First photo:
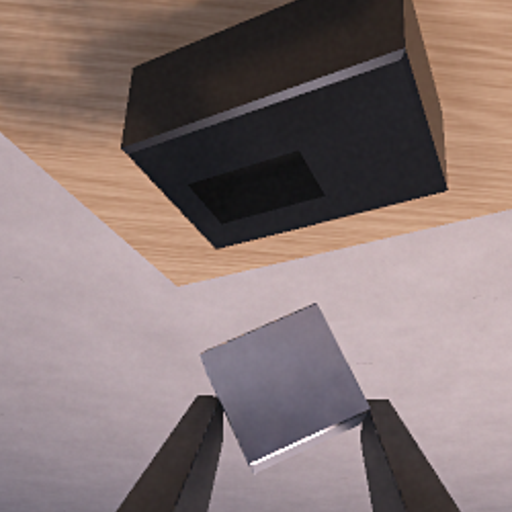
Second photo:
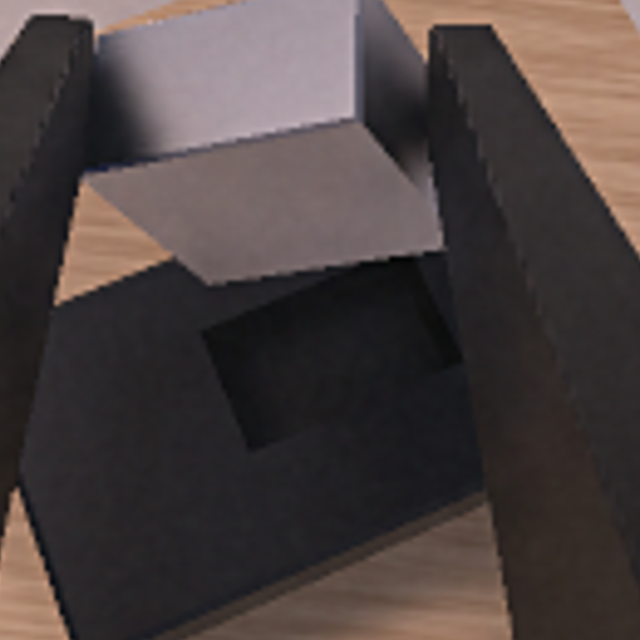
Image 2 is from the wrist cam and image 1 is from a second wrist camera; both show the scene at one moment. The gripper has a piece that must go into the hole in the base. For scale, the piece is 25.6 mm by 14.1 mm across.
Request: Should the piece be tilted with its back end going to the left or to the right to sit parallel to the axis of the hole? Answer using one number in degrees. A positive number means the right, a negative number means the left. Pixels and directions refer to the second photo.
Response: 28
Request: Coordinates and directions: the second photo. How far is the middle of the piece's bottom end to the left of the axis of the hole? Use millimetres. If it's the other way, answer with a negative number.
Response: 2.7
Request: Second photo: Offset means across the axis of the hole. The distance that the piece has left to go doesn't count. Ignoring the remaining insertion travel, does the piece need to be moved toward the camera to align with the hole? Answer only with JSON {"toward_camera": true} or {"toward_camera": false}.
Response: {"toward_camera": true}
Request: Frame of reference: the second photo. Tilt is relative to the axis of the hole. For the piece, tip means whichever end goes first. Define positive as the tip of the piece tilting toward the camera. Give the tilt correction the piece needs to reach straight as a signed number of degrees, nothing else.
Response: -2
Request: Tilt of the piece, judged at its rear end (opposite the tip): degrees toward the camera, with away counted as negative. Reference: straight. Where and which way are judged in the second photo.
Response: -2°
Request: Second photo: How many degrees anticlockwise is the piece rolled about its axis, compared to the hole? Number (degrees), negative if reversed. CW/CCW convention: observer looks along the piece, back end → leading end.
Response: -24
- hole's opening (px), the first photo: [256, 190]
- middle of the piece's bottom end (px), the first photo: [258, 338]
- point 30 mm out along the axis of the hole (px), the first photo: [250, 312]
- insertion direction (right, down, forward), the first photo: [0.03, -0.94, 0.34]
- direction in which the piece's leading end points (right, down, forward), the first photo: [-0.43, -0.89, 0.19]
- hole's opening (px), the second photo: [331, 346]
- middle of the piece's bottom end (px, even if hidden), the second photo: [334, 199]
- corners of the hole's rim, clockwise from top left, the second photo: [199, 331], [407, 245], [464, 361], [250, 453]
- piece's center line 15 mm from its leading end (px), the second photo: [266, 126]
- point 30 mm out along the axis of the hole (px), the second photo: [349, 269]
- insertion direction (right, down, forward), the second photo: [-0.01, 0.43, 0.91]
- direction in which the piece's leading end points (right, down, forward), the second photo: [0.44, 0.50, 0.75]
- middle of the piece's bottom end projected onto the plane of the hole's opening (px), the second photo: [317, 294]
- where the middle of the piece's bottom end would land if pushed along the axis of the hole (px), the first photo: [265, 208]
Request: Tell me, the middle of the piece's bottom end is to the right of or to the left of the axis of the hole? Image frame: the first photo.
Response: right
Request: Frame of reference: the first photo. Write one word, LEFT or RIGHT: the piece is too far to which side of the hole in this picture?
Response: RIGHT
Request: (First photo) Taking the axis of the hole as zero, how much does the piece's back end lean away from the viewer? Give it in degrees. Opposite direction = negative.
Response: 6
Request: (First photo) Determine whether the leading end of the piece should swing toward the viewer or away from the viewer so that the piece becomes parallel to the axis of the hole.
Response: away
